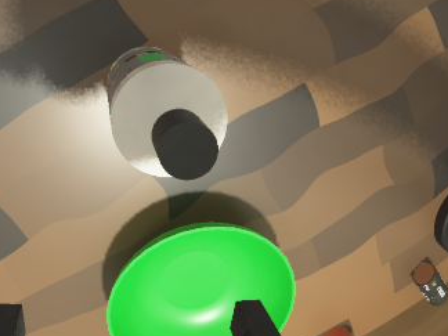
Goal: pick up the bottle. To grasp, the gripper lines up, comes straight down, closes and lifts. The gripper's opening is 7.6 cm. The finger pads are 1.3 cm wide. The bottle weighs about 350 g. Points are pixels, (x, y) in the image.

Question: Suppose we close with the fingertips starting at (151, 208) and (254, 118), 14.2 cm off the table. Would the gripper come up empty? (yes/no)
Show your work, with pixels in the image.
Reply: Way in: clear.
The fingers overlap it by 0.1 cm from their tips.
They meet a corner or a slope.
That's too steep for friction to hold.
Answer: yes
